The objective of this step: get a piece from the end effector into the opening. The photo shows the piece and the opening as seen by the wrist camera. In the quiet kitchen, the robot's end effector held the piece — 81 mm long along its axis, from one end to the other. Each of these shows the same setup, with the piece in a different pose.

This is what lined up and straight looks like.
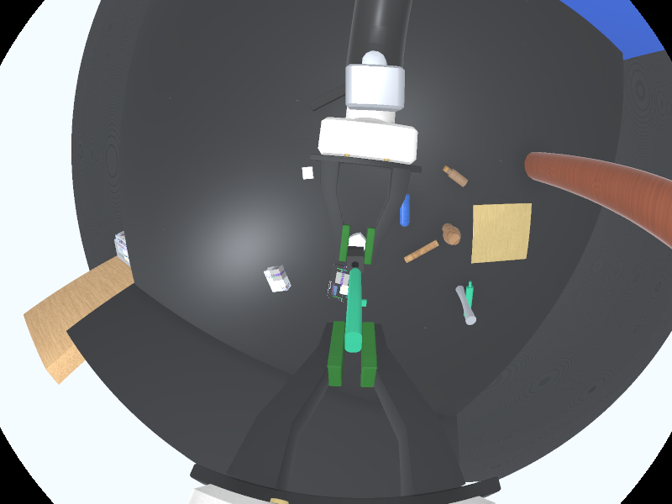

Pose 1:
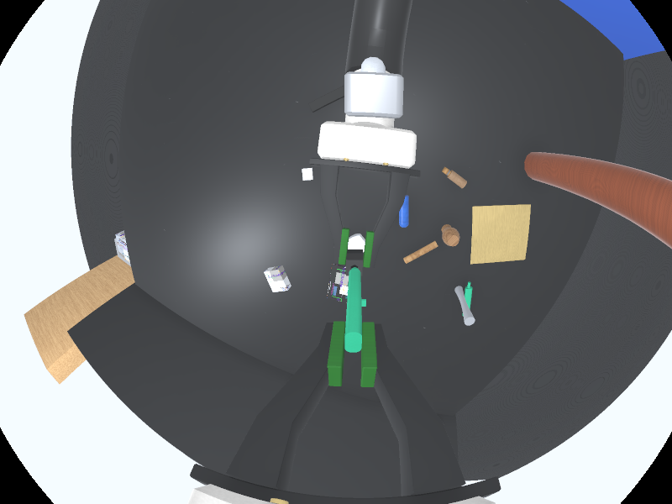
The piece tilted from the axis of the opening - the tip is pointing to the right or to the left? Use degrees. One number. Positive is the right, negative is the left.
0
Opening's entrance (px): (354,268)
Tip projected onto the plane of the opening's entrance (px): (355,263)

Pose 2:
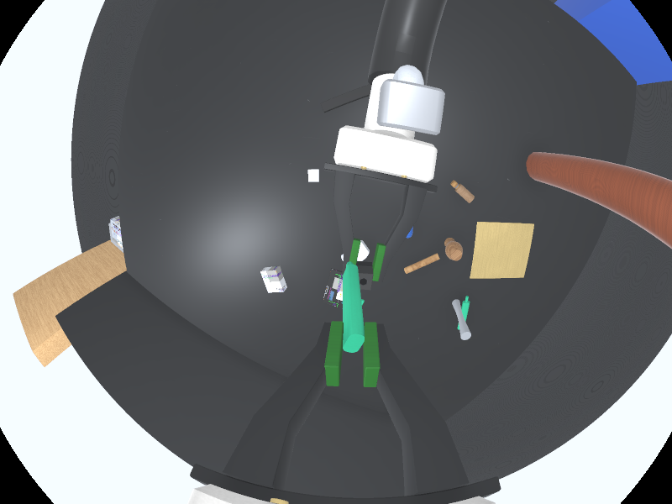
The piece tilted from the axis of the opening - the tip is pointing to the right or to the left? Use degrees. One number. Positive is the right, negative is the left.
-3
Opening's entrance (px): (363,281)
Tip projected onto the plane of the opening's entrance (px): (349,263)

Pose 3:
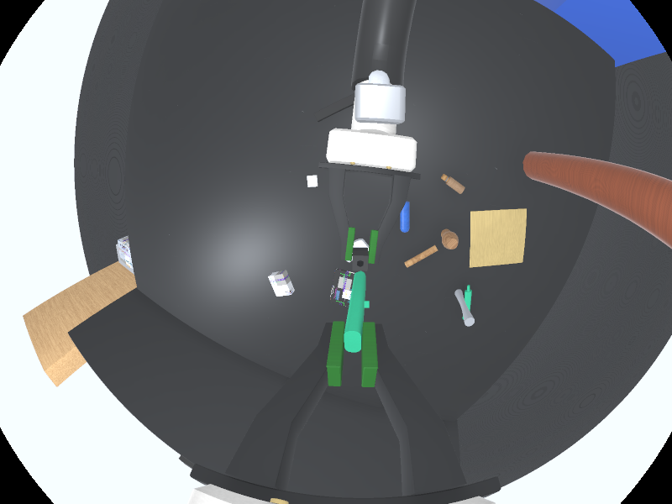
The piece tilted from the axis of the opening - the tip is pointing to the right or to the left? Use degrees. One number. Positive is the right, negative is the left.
3
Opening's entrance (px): (360,263)
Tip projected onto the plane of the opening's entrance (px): (360,261)

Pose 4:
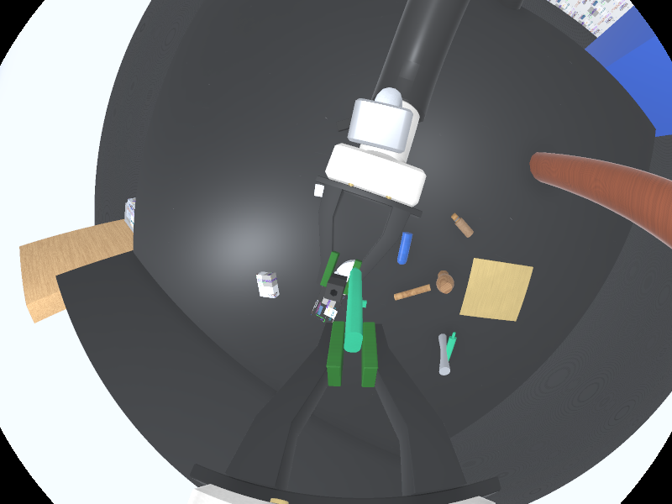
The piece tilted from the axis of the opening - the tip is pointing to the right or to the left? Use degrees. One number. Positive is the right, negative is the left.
-7
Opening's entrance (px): (333,292)
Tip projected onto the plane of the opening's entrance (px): (355,270)

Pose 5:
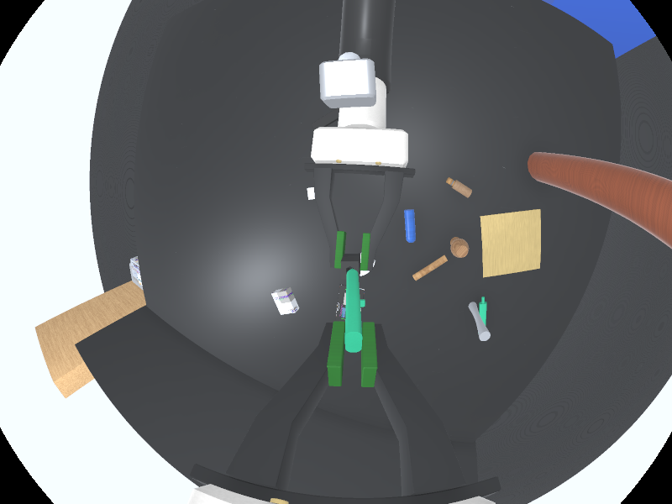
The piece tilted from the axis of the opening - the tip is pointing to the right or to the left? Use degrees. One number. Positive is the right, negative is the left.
-6
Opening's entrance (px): (350,270)
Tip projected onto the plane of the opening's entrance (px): (352,271)

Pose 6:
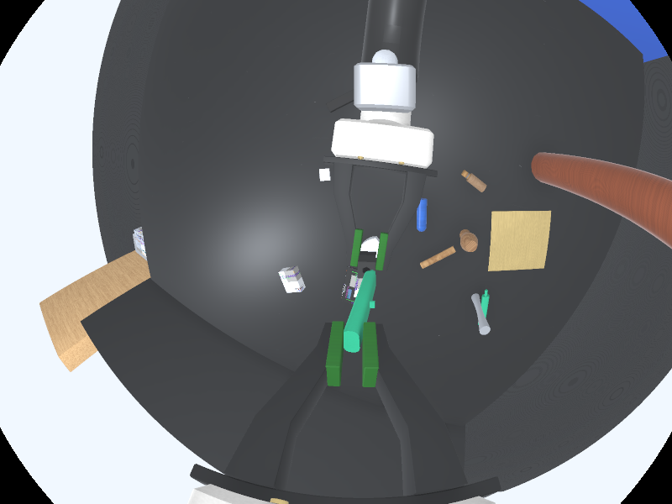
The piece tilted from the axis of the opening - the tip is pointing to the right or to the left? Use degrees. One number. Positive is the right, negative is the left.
5
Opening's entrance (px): (366,270)
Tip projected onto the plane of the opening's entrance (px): (372,270)
